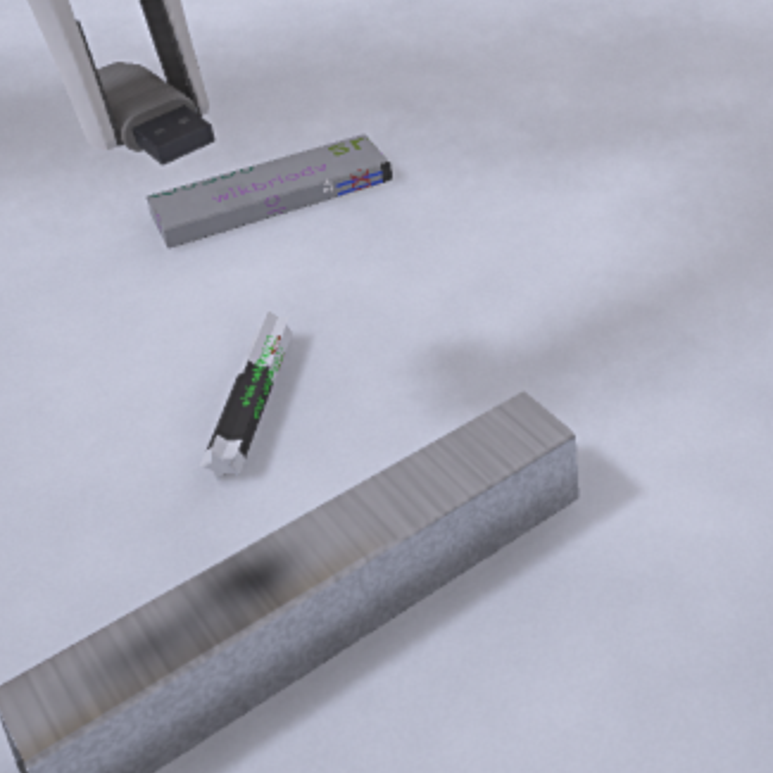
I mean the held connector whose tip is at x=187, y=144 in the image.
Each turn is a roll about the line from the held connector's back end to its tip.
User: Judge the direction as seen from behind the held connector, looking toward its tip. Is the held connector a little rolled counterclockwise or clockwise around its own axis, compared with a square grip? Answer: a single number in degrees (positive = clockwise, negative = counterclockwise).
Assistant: 4
